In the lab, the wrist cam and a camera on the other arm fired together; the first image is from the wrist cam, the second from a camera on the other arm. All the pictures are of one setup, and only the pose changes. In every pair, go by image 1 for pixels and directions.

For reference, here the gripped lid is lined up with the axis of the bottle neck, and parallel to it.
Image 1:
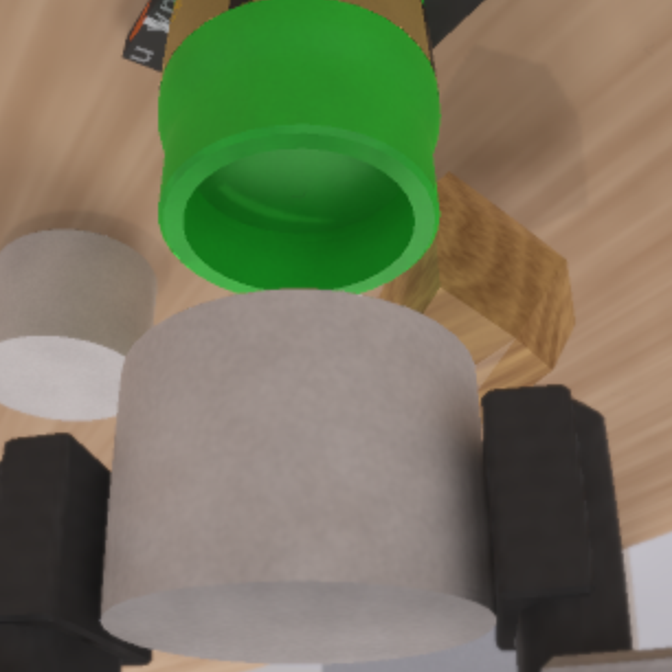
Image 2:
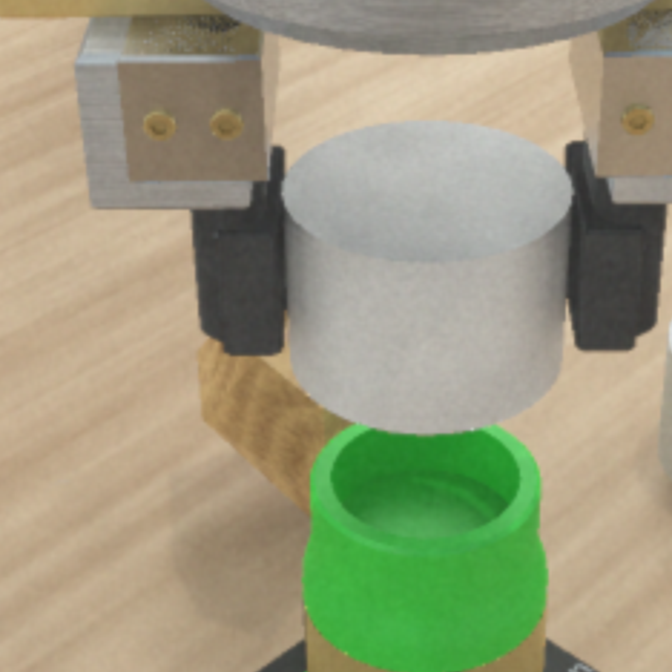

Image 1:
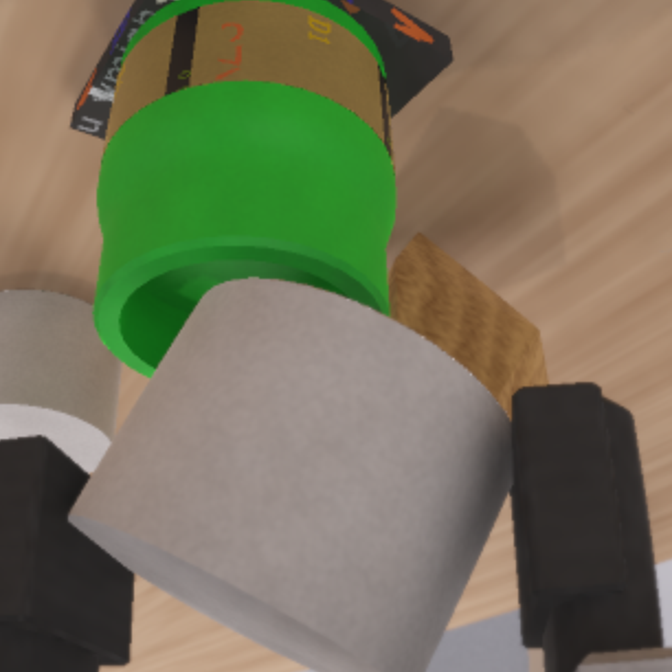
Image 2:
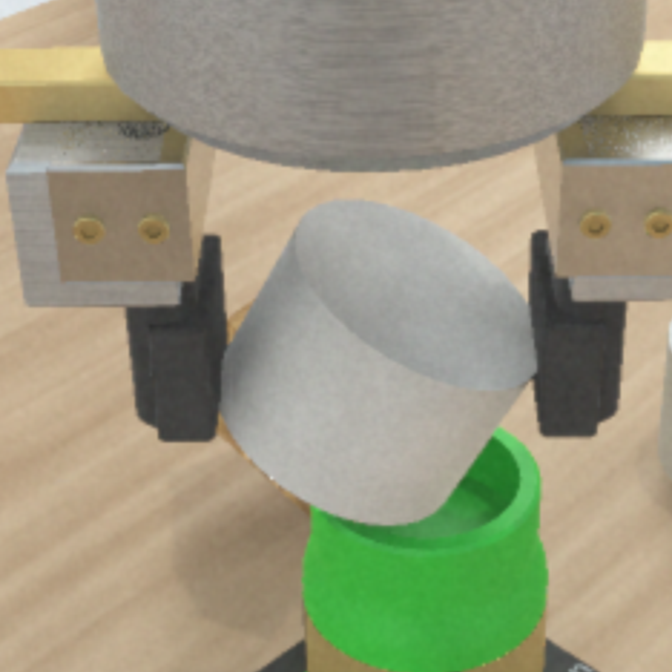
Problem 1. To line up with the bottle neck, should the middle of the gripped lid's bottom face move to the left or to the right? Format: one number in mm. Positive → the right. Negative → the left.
-13
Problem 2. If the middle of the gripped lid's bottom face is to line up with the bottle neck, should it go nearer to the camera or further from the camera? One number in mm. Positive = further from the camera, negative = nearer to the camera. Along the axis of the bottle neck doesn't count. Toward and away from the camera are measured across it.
3
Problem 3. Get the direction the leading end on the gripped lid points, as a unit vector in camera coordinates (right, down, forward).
[0.46, -0.85, 0.26]

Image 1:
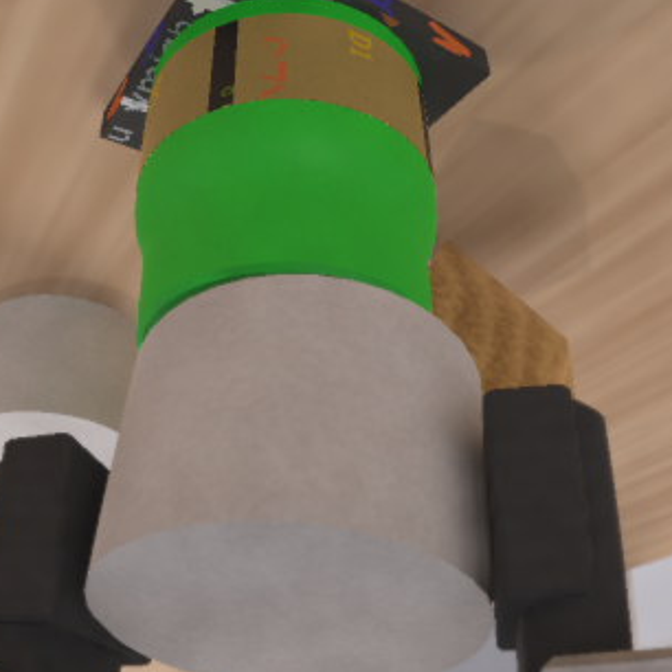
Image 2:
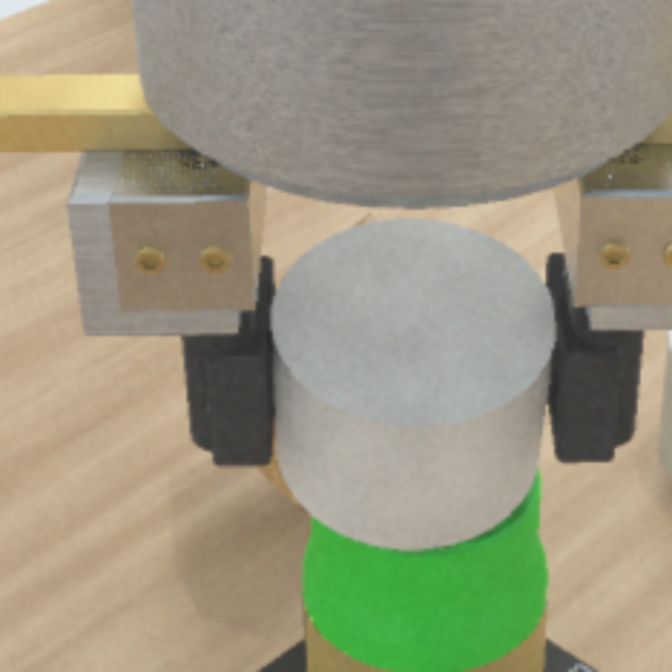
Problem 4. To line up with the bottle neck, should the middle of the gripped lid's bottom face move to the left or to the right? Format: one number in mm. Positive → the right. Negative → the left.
-2
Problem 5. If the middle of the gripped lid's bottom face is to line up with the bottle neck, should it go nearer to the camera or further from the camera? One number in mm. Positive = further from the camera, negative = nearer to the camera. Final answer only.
1
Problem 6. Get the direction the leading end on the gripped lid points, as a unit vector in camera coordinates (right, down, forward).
[0.07, -0.84, 0.53]

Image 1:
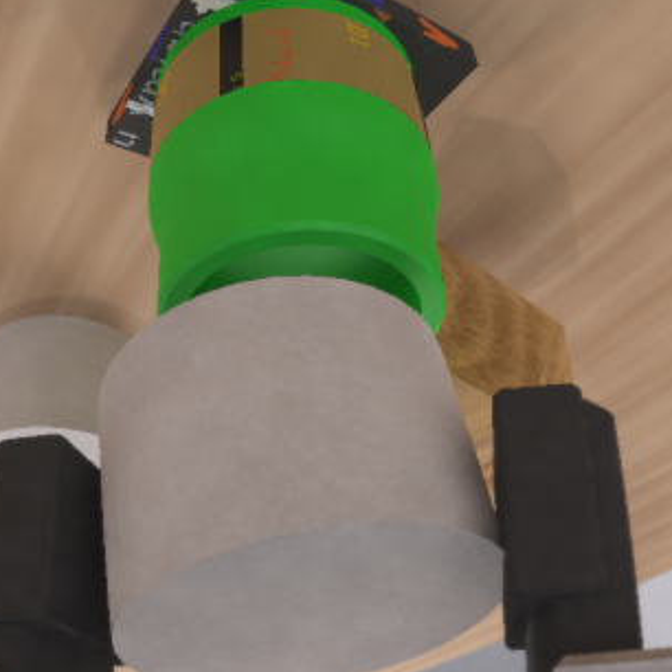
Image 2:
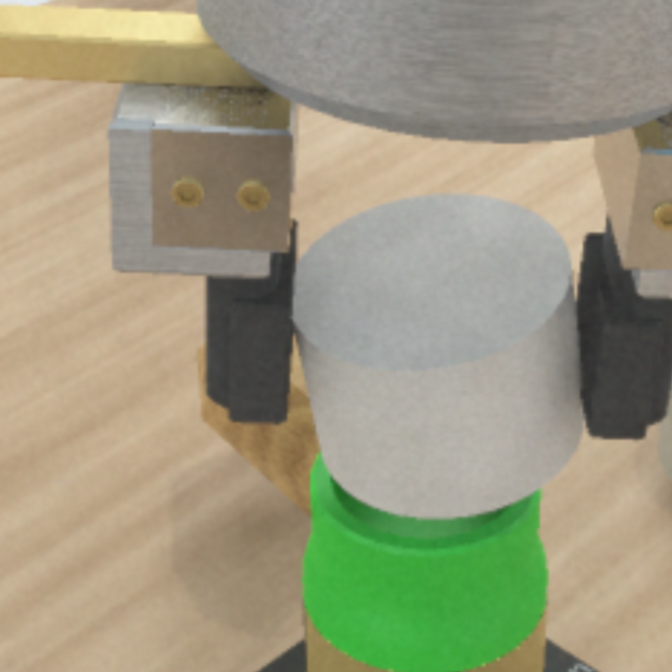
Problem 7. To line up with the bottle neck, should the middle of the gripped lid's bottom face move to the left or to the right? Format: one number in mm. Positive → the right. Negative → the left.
4
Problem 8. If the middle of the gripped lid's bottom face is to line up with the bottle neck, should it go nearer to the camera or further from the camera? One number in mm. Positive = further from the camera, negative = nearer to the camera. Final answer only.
1
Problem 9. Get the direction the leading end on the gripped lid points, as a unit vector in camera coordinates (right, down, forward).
[-0.17, -0.85, 0.51]

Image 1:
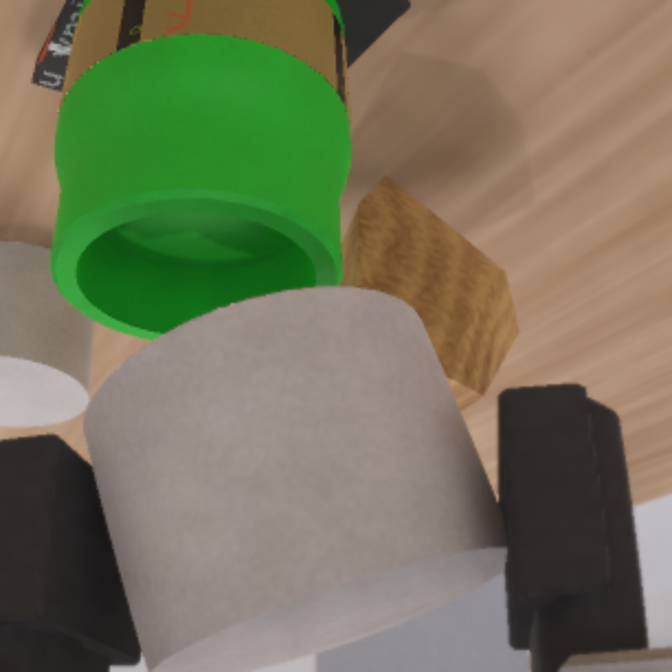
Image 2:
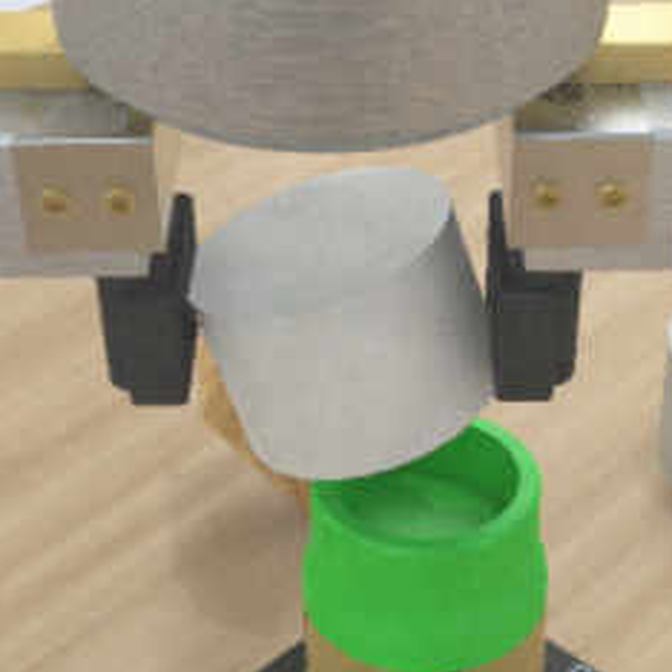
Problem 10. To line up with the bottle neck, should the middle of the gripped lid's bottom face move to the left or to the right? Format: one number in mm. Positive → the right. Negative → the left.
-7
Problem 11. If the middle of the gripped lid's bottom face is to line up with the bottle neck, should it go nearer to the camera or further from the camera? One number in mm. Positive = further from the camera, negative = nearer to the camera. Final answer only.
2
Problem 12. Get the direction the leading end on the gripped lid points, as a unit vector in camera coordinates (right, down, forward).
[-0.31, -0.90, 0.30]
